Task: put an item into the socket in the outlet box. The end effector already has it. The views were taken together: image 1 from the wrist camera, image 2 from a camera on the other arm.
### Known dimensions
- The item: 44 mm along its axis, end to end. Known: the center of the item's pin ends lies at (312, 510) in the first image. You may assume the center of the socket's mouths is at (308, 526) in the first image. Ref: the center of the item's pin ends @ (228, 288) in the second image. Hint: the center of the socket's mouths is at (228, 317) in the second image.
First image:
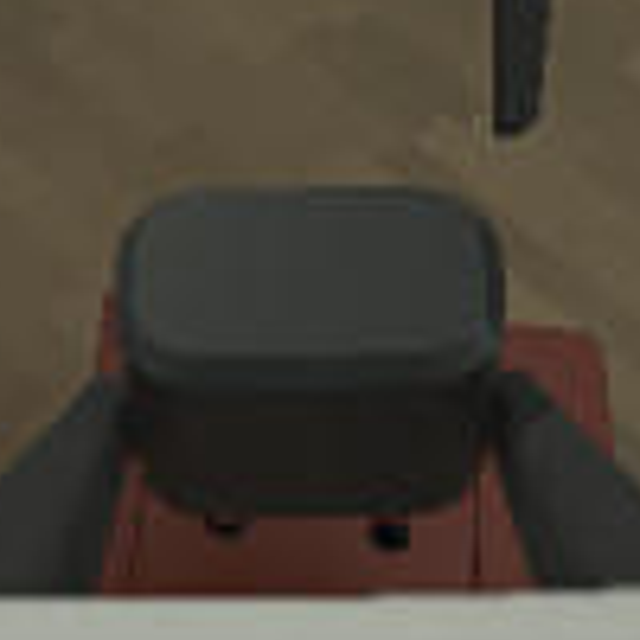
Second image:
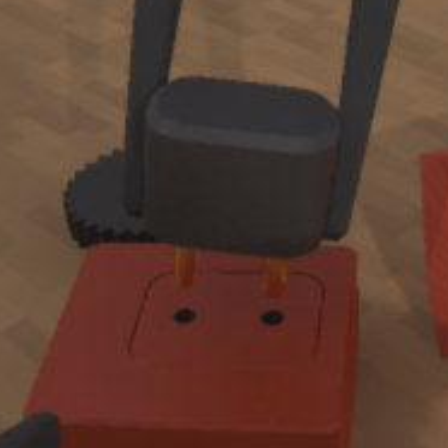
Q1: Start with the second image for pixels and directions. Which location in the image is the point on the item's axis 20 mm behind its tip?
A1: (235, 210)
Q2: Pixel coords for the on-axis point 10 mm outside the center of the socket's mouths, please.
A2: (223, 279)
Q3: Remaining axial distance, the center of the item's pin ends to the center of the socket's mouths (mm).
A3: 7 mm
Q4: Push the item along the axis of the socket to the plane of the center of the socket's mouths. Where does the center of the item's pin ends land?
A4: (231, 312)
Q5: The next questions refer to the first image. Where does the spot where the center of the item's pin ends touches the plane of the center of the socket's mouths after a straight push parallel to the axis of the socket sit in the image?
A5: (303, 538)
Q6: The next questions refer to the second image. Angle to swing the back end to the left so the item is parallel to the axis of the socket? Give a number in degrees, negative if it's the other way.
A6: +9
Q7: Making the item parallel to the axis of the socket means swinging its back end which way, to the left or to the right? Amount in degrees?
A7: 9° left
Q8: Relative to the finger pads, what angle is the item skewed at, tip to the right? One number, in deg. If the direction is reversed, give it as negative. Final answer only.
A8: 0
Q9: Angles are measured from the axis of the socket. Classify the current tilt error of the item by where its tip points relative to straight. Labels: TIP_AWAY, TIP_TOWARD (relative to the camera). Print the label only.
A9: TIP_AWAY
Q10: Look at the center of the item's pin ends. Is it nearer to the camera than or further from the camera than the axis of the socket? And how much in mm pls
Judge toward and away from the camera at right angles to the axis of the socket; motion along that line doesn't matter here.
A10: 1 mm further
